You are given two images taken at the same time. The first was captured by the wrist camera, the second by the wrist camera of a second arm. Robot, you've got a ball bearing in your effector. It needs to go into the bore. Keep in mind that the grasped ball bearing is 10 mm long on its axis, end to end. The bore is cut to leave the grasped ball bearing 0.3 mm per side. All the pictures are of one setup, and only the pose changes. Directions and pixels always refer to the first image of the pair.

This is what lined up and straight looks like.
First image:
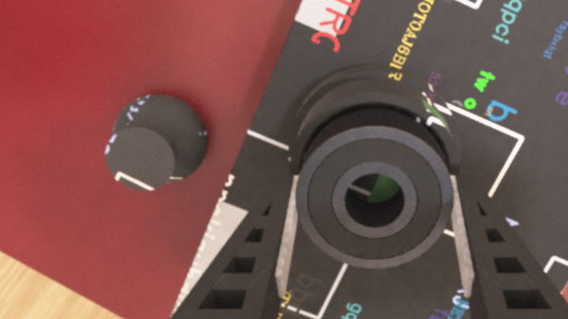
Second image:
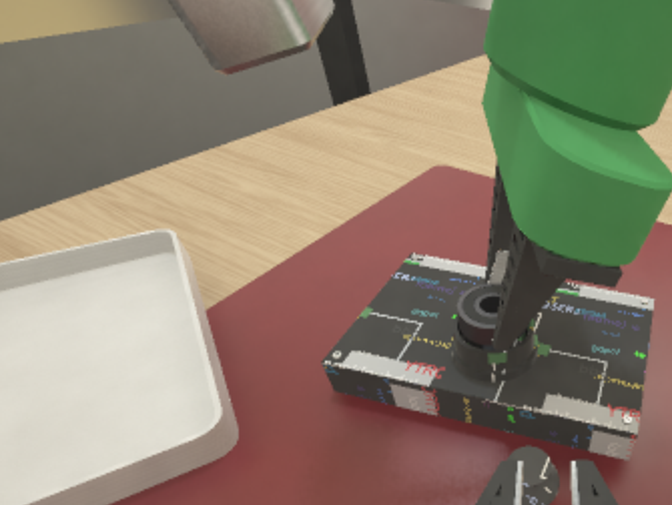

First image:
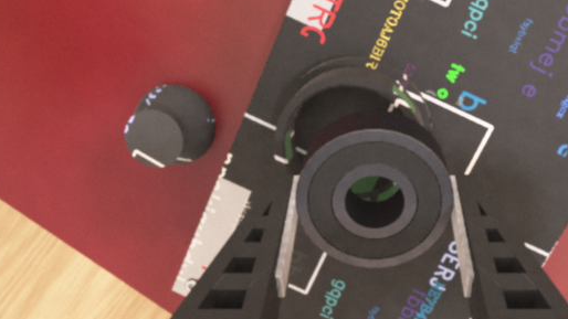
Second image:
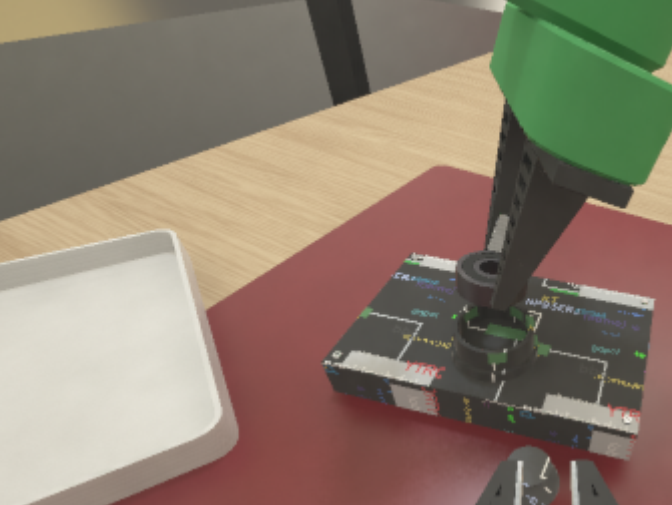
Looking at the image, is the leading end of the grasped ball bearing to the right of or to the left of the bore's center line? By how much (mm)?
7.7 mm right

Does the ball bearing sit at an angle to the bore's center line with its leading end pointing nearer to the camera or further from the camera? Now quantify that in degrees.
4.4 deg nearer
